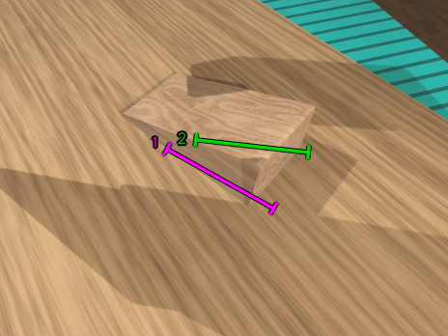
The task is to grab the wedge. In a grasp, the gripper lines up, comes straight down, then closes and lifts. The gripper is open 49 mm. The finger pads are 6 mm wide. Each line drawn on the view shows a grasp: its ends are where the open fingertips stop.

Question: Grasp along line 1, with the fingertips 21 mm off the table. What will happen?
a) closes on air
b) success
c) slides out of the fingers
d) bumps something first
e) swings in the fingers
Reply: a
